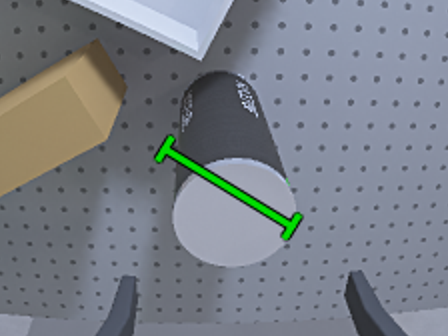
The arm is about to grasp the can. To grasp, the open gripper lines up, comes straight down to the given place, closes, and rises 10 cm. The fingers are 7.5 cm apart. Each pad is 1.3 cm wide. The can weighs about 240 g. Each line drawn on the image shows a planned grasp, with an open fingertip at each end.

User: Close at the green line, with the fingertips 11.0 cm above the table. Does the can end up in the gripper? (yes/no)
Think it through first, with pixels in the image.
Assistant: Open fingertips: [164, 148] and [291, 226]
Way in: clear.
The fingers overlap it by 2.4 cm from their tips.
Width at the pads: 5.2 cm
Once gripped, the pads press on it head-on.
Weight: about 240 g
Center of mass: [225, 150], 0.0 cm horizontally from the middle of where it's gripped
The pads can hold that.
Answer: yes
